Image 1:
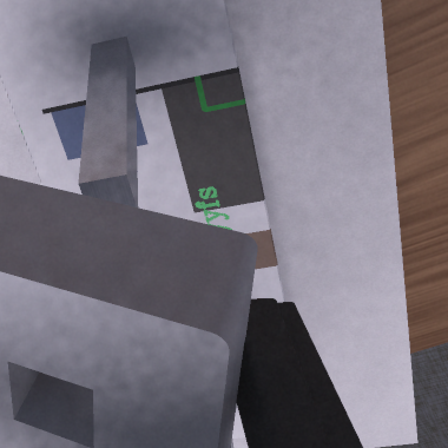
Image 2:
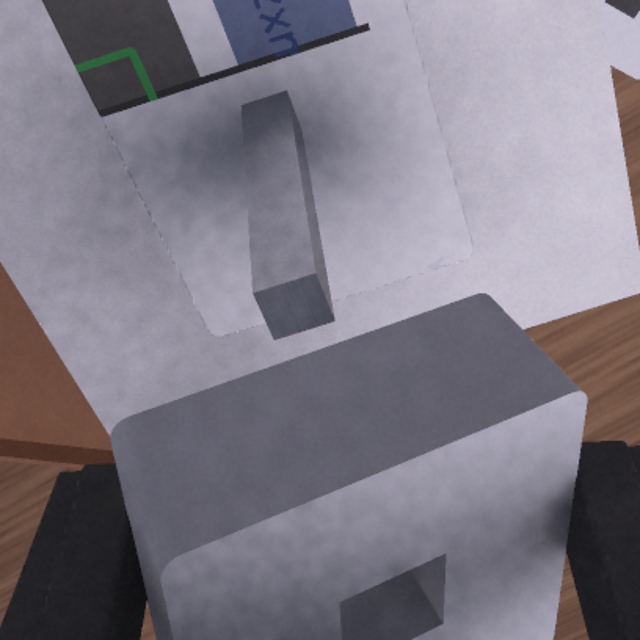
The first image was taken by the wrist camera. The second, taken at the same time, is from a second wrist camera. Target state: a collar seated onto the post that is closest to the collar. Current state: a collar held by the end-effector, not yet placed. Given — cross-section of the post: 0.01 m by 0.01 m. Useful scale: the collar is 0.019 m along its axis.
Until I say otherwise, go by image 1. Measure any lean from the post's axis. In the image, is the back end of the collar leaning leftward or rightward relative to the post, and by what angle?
Leftward, 19°
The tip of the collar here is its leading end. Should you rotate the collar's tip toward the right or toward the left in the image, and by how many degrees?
Toward the left, 19°
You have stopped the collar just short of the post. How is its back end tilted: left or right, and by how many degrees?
Left, 19°
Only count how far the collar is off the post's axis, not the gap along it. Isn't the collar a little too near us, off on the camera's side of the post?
Yes
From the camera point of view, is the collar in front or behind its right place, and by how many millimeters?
In front, 2.9 mm
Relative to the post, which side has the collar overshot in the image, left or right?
Left
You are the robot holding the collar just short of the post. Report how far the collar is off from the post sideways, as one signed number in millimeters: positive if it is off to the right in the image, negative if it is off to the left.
-1.1 mm
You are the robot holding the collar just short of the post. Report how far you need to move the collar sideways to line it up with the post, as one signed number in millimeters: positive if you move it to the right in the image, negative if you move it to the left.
+1.1 mm
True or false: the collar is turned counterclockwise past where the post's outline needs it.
False
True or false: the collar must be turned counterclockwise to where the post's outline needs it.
True
